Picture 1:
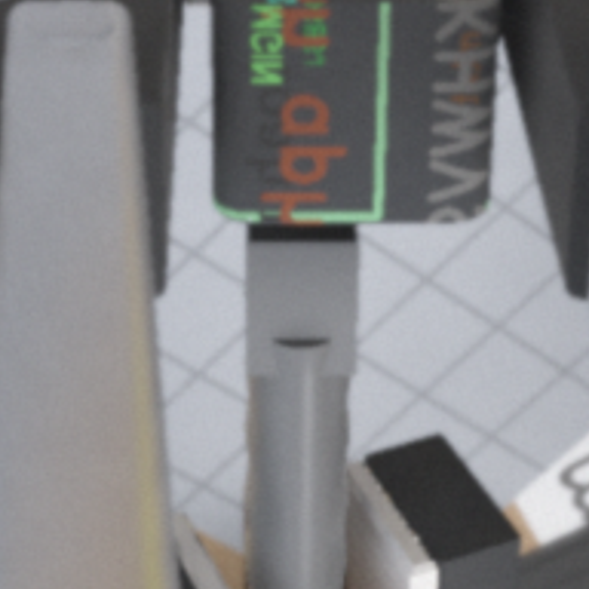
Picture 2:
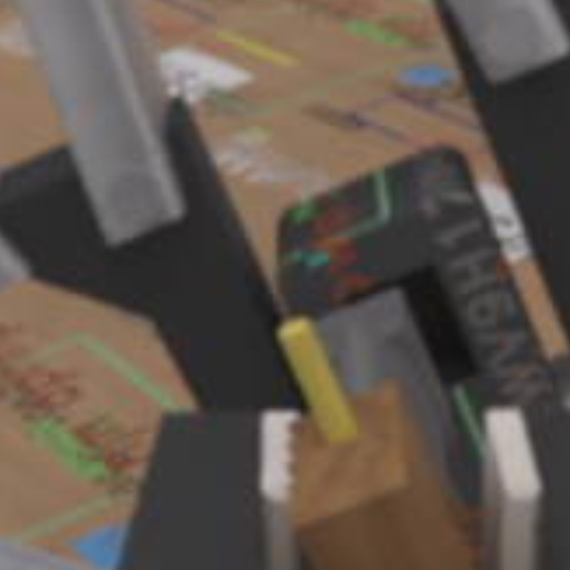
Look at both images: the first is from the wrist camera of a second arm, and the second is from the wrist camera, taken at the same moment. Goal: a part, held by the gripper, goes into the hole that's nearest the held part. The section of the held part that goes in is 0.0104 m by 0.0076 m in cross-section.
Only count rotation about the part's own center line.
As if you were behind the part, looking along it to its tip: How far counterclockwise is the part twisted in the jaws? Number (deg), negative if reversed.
23
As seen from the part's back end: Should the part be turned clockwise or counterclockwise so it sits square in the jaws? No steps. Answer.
Clockwise
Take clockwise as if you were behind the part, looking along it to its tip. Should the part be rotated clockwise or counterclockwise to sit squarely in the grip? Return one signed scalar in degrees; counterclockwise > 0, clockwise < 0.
-23
